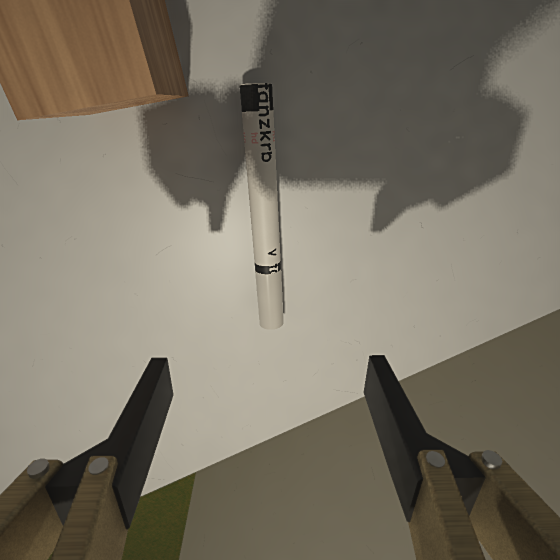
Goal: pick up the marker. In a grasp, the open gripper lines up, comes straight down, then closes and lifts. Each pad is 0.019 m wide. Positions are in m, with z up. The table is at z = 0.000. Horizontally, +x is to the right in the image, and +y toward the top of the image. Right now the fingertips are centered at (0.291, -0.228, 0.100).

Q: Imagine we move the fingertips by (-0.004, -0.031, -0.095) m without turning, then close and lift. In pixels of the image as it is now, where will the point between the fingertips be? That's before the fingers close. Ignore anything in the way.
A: (263, 313)

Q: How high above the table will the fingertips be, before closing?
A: 0.006 m

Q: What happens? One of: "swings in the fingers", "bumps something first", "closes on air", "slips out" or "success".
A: success

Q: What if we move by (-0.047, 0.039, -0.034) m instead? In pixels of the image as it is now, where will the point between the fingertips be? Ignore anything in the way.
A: (154, 250)

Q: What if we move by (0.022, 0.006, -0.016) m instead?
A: (321, 338)

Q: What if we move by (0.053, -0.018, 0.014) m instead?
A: (410, 435)

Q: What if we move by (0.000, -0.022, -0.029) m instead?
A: (269, 368)

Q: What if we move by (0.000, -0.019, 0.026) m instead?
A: (270, 469)

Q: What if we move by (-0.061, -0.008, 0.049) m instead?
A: (43, 527)

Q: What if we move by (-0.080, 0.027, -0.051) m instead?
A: (100, 261)

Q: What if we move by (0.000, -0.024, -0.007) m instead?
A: (270, 407)
